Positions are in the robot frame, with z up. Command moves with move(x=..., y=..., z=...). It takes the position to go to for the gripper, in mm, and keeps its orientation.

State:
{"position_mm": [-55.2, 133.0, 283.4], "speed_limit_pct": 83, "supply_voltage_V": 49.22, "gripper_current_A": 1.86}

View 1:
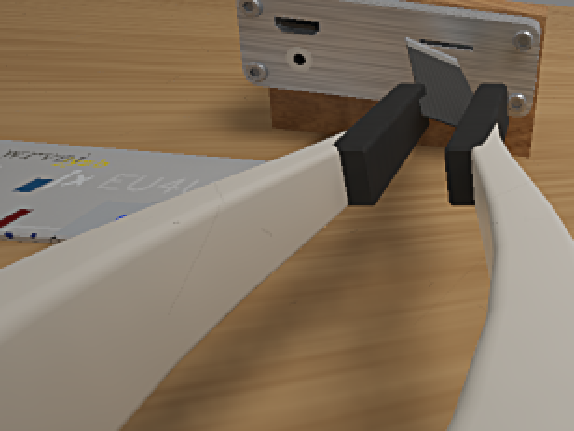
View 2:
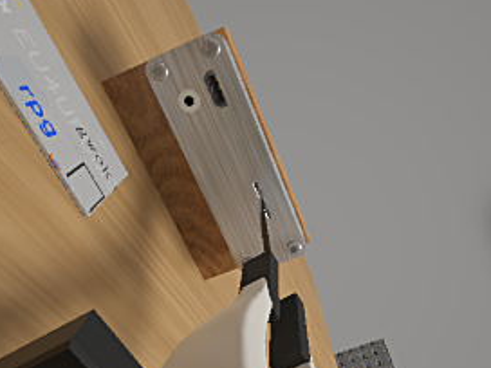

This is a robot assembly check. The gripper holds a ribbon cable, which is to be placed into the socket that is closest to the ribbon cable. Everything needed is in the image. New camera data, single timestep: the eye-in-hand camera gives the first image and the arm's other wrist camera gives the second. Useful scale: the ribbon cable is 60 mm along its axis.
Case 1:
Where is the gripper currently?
[-55.2, 133.0, 283.4]
